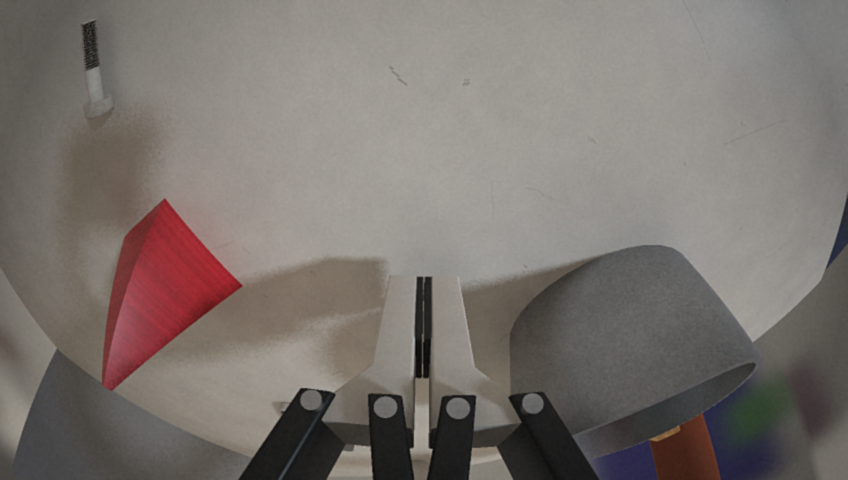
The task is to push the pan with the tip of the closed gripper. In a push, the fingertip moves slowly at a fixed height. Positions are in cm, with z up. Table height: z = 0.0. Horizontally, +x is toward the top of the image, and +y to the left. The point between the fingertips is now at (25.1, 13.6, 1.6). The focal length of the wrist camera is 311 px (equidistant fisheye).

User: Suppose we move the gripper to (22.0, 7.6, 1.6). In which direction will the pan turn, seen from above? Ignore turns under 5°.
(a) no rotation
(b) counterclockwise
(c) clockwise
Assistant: a
